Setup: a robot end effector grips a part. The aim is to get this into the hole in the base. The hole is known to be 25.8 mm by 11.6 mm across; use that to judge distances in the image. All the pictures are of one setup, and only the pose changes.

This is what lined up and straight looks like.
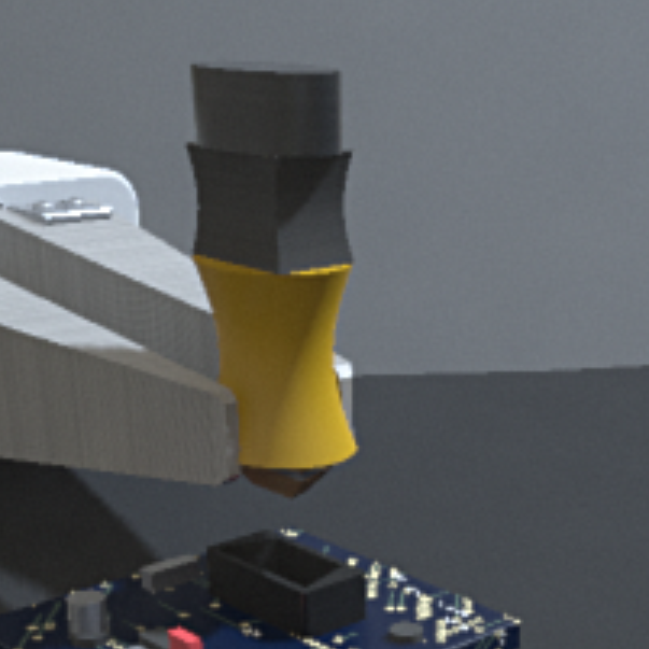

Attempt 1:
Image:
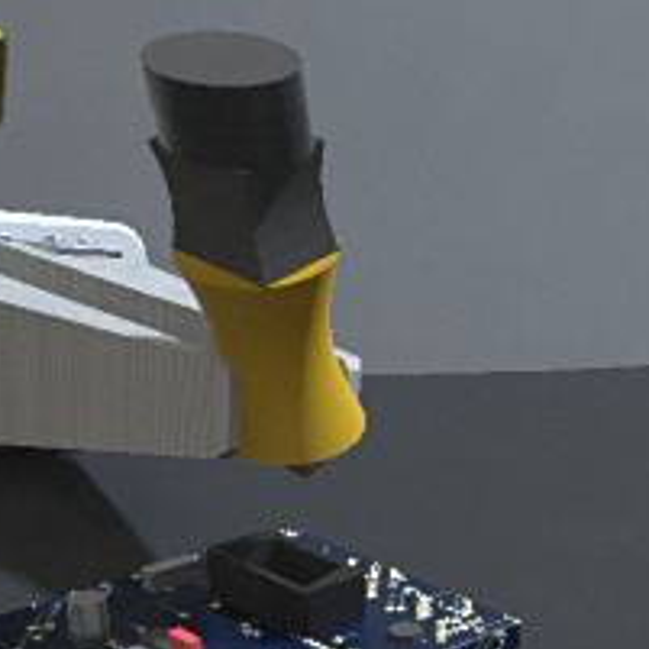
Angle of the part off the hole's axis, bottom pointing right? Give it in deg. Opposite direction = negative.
7
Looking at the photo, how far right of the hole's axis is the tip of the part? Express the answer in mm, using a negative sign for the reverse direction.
2.6
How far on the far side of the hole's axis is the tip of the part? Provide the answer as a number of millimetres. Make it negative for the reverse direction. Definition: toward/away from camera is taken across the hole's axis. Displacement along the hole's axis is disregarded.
-0.7
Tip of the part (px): (295, 462)

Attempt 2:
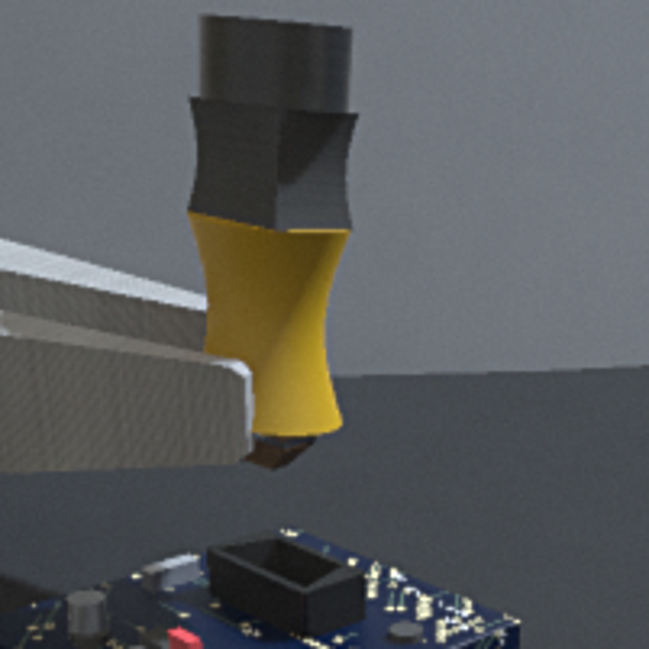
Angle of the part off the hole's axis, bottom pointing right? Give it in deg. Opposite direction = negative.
-4
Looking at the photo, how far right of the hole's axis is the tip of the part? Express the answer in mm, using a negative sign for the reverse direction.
-3.2
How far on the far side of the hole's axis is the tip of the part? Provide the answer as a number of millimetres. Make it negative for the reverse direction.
-4.8
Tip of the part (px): (261, 461)

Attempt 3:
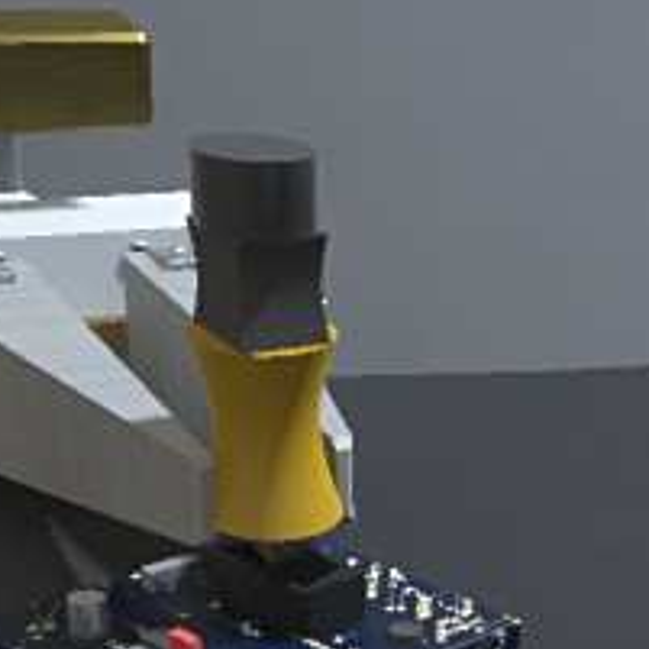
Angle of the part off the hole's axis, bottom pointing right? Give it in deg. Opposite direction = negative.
1
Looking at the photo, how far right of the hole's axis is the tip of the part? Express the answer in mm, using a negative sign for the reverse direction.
-2.0
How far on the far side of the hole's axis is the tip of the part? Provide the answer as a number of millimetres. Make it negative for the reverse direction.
-1.4
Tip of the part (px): (273, 551)

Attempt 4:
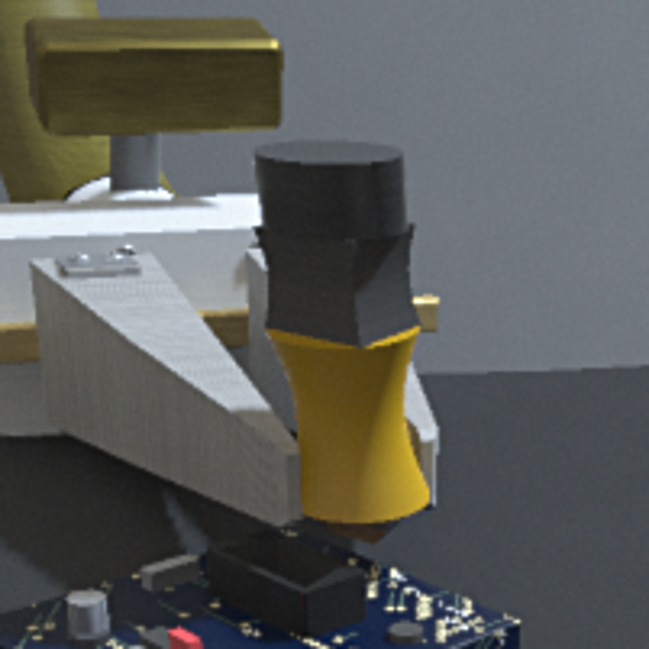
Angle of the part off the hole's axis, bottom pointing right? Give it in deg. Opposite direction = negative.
4
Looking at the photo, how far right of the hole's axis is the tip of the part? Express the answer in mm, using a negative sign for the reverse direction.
14.2
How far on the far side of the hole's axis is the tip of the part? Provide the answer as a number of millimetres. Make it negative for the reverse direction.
10.4
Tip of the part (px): (360, 534)

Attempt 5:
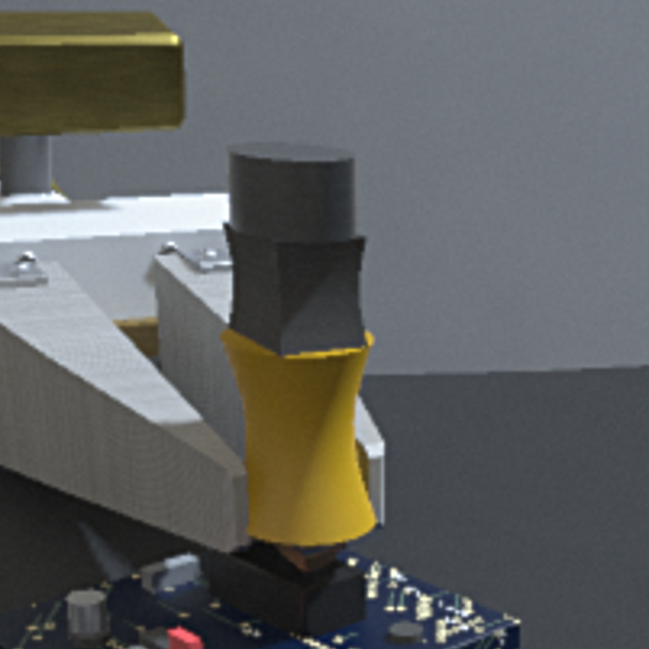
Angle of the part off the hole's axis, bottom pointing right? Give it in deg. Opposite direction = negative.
0
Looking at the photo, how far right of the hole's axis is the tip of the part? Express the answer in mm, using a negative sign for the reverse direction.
3.6
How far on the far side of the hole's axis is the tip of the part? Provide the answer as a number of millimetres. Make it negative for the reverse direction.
-4.4
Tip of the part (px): (304, 560)

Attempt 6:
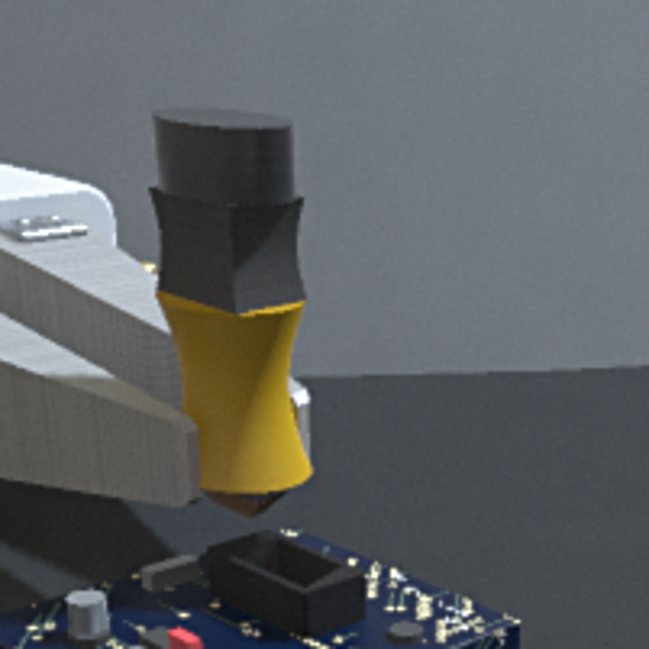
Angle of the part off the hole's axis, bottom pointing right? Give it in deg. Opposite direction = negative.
0
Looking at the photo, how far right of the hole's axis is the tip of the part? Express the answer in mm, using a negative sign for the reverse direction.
-7.3
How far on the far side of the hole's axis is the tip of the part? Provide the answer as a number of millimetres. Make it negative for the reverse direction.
14.6
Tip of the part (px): (242, 508)

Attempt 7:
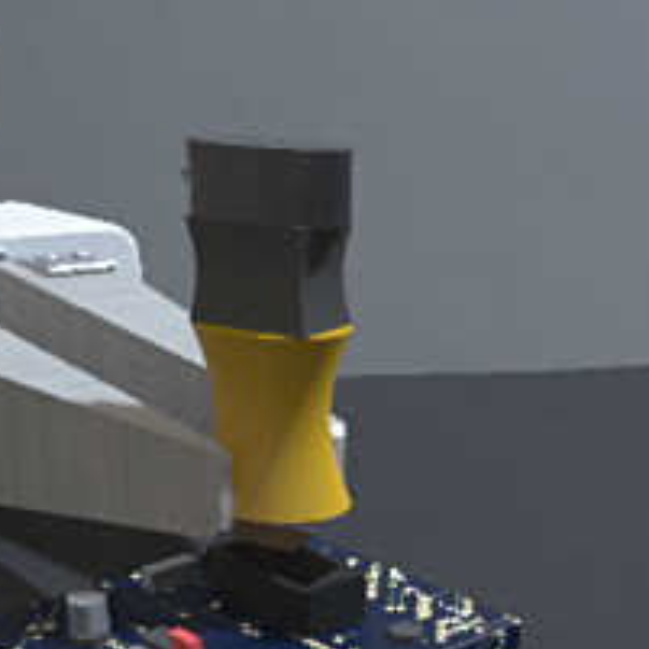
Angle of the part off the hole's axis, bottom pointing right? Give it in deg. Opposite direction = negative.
-2
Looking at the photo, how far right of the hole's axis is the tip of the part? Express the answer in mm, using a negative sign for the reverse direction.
-1.8
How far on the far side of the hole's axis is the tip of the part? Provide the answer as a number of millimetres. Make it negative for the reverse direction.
4.1
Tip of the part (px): (273, 541)
